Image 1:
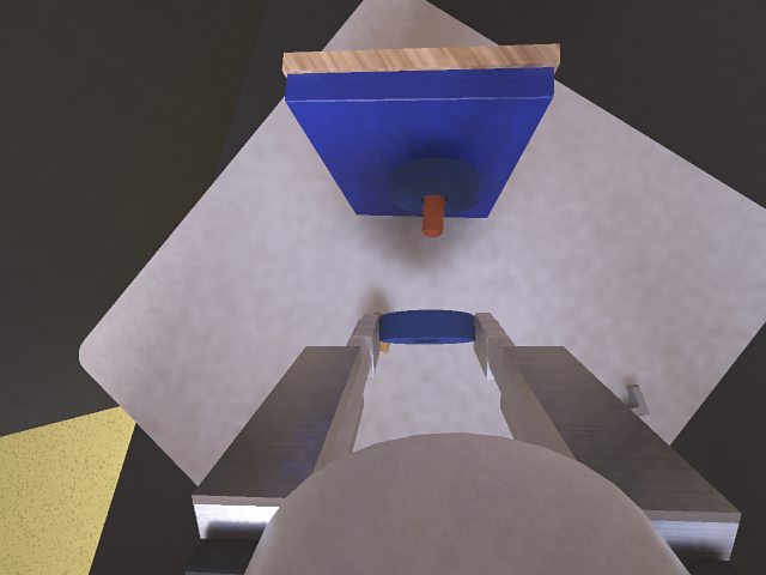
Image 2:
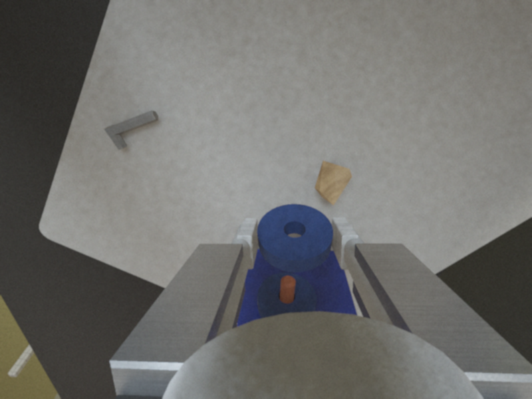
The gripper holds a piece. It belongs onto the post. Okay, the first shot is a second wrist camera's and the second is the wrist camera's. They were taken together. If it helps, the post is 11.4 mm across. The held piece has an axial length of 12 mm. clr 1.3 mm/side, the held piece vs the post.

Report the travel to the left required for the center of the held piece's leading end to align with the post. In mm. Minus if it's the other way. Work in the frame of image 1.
-1
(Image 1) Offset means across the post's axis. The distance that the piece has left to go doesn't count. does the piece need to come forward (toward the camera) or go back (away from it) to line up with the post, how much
back, 4 mm
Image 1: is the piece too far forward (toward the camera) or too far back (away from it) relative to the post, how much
too far forward, 4 mm
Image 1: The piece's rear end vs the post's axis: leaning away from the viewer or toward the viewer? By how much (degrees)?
Toward, 7°
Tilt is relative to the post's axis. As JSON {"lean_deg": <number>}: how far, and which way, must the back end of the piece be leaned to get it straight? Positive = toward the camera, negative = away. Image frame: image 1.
{"lean_deg": -7}
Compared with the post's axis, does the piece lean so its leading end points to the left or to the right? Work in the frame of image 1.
Left
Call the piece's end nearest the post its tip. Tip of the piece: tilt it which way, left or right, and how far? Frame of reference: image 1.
4° to the right
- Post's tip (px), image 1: [432, 235]
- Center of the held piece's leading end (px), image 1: [426, 317]
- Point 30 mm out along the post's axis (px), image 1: [429, 290]
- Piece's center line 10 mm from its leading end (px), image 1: [426, 336]
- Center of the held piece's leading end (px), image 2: [294, 241]
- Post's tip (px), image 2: [288, 279]
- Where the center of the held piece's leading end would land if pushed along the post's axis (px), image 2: [290, 284]
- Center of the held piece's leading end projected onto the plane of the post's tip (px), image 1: [430, 233]
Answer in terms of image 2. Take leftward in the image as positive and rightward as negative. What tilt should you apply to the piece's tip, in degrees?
3°
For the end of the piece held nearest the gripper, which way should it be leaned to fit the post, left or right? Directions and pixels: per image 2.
right
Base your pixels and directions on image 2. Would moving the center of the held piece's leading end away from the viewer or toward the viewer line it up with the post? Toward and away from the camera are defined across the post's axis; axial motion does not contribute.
Away
